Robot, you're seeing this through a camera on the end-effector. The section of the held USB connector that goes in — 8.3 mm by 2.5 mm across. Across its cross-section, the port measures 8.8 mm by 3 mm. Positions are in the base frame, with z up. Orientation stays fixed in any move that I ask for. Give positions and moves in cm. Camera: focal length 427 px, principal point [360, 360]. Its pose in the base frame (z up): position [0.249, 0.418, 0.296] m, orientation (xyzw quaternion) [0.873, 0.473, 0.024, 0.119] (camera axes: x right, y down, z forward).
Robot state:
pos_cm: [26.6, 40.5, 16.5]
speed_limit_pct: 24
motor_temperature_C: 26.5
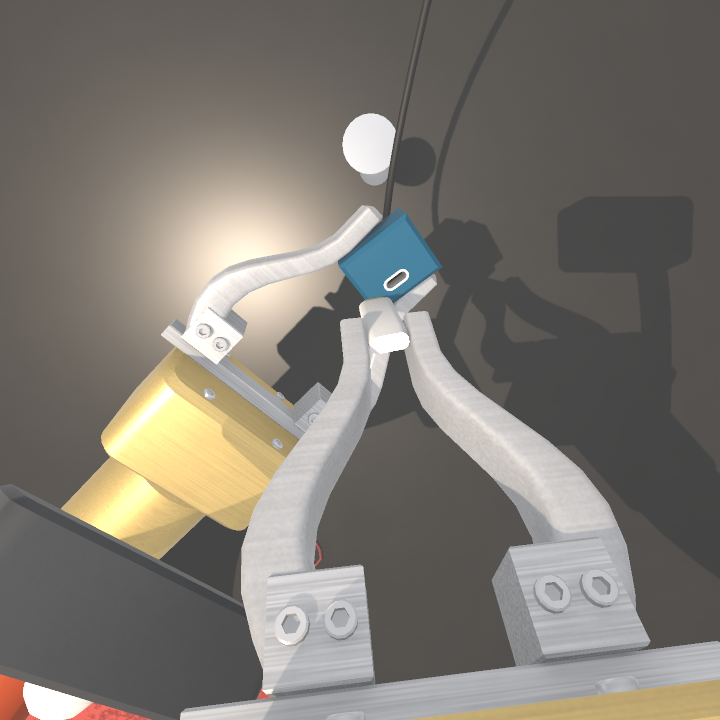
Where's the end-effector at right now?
[26.6, 40.5, 16.5]

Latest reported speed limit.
24%

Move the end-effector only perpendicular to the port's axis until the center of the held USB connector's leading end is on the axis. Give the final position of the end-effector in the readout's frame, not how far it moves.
[26.5, 41.6, 16.5]
